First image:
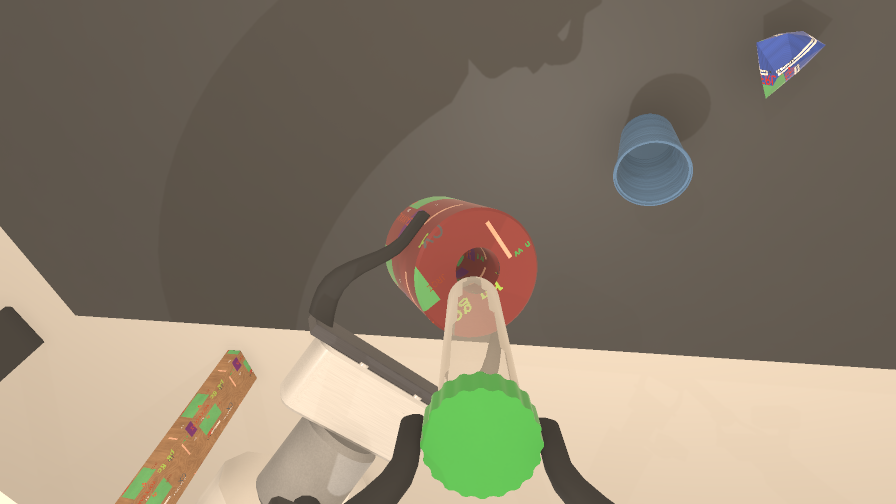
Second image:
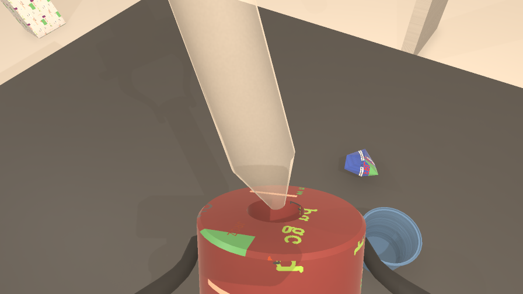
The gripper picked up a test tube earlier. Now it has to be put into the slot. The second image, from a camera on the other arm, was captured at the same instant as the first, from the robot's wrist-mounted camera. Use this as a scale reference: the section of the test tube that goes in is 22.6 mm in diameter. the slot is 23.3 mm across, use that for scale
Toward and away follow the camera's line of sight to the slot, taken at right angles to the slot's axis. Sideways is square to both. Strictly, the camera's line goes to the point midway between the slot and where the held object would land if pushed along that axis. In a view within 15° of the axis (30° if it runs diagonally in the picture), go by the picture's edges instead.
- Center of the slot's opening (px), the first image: (478, 270)
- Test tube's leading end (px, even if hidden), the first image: (472, 288)
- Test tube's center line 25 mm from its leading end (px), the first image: (473, 304)
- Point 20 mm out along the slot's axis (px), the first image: (495, 280)
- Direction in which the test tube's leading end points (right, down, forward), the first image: [0.03, -0.21, 0.98]
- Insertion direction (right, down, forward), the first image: [-0.33, -0.18, 0.93]
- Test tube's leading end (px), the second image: (277, 204)
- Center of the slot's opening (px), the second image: (275, 209)
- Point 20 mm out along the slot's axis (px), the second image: (276, 161)
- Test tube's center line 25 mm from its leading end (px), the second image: (259, 146)
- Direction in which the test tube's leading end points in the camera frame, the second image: [0.27, 0.87, 0.41]
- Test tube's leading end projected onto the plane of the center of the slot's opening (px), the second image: (277, 219)
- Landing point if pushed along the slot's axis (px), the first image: (468, 285)

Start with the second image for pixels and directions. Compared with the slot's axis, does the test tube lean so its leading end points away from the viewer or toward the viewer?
Away

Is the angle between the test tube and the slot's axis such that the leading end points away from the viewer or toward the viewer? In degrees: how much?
15° away

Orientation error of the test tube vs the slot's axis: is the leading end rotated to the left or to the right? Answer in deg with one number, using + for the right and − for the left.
15

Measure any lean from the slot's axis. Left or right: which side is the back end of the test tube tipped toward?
Left

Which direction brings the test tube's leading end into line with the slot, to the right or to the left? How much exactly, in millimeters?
0.8 mm left

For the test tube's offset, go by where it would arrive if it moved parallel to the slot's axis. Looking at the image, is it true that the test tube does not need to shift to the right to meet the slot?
Yes

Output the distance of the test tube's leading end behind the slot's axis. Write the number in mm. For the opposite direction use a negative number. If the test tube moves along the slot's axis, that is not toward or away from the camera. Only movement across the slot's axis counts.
-8.6

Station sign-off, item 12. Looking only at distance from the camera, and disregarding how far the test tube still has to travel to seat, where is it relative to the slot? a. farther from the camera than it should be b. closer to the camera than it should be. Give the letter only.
b

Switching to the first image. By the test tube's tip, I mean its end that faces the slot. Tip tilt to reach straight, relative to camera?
17° toward the camera.
